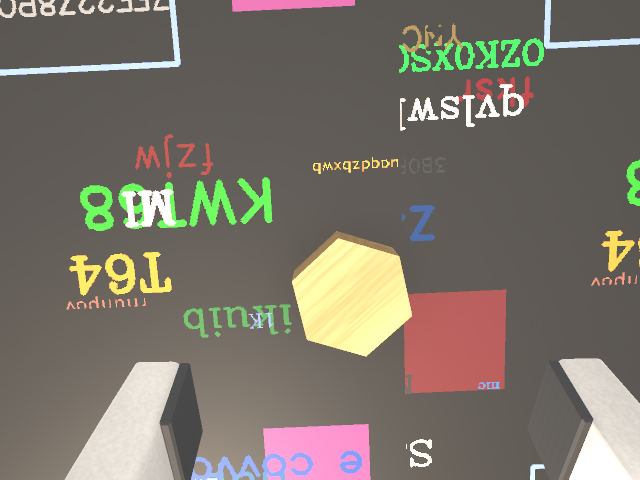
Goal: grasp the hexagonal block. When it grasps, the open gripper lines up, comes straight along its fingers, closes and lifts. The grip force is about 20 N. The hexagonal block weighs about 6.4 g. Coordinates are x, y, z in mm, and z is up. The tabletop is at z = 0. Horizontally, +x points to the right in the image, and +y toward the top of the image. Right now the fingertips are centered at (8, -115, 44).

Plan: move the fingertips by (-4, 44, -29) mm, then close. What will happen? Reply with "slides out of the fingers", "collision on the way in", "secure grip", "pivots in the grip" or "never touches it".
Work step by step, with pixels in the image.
Open fingertips: (202, 190) and (485, 188)
Their height above the table: 15 mm
Way in: clear.
Between the pads: nothing. They close 3 mm to the side of it.
Answer: never touches it

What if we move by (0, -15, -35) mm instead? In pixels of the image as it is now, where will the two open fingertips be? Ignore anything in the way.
(229, 387) and (479, 385)

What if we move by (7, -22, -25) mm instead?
(247, 425) and (513, 423)
